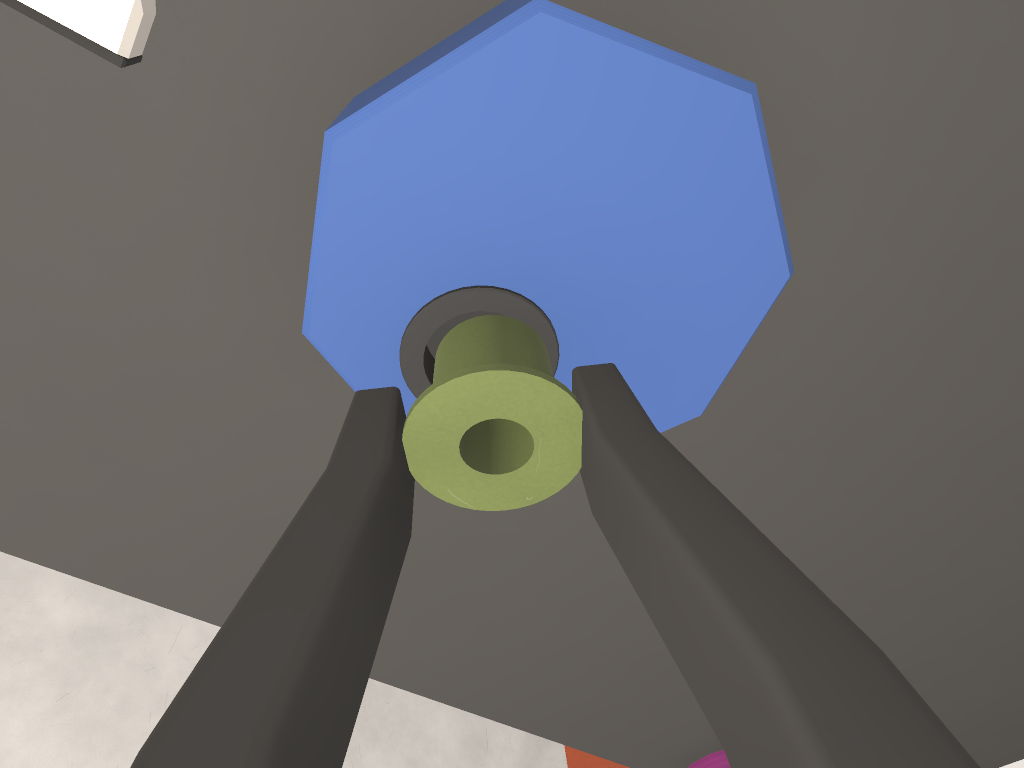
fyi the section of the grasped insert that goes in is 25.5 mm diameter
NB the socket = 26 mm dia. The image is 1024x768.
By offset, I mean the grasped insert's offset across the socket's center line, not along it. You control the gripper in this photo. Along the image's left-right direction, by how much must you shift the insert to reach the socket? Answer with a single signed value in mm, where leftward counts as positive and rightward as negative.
+2.5 mm
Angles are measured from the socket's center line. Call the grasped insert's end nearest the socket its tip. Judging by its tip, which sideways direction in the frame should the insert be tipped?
Left
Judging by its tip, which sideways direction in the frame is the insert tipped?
Right
